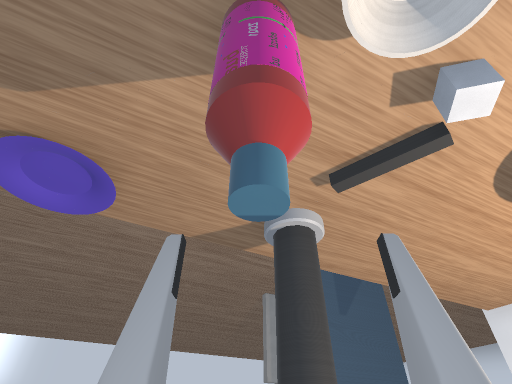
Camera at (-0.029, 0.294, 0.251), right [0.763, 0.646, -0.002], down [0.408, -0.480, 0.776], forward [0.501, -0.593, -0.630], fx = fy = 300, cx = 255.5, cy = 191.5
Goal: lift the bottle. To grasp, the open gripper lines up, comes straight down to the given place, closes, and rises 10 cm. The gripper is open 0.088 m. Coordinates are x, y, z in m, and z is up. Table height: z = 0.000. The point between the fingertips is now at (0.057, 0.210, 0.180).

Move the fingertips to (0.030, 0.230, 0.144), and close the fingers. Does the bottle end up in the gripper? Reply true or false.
false
